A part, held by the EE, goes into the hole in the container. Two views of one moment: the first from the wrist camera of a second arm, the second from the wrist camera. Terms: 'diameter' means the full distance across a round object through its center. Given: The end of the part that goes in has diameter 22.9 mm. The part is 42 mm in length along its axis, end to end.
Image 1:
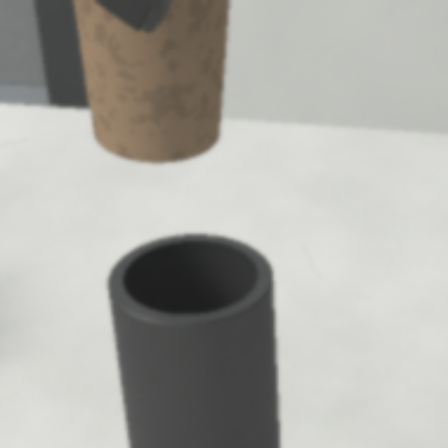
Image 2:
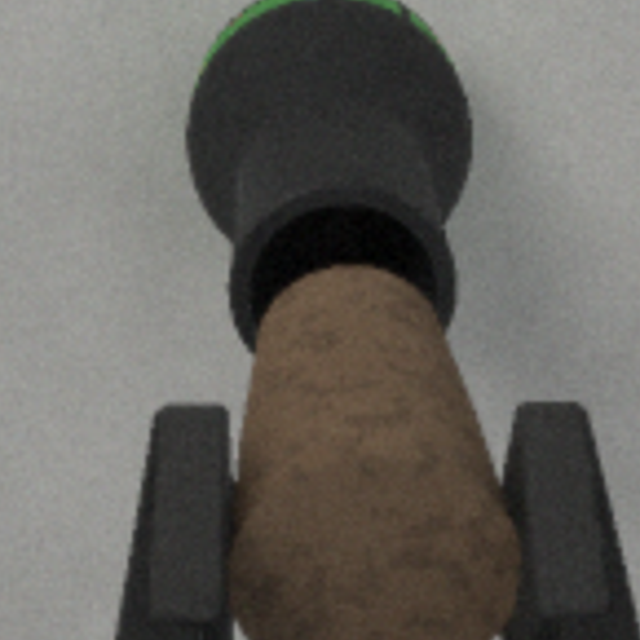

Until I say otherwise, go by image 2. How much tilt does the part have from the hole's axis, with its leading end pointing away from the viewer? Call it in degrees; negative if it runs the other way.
-3.3

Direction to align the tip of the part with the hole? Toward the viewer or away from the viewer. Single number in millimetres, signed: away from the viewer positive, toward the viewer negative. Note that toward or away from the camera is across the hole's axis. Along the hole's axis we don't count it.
3.5

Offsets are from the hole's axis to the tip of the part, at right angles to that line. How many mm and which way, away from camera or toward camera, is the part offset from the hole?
3.5 mm toward the camera.

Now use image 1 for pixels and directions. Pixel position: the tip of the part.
(157, 131)

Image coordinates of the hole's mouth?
(190, 276)

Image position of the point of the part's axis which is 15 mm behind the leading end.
(153, 40)

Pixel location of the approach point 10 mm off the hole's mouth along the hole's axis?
(186, 224)

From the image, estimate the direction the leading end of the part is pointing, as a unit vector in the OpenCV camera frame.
[-0.06, 0.72, 0.69]

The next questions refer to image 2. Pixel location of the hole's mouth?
(343, 293)

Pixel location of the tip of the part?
(349, 351)

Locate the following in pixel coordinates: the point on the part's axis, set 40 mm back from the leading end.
(373, 566)

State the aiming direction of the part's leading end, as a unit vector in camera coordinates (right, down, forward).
[-0.01, -0.30, 0.95]

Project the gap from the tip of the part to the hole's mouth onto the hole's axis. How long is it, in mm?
26.3 mm

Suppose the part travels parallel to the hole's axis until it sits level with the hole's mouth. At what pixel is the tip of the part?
(342, 266)

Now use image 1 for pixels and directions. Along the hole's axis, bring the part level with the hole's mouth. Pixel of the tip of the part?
(171, 273)

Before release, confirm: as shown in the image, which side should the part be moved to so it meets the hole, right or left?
Right

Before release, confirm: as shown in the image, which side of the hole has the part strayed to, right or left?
Left
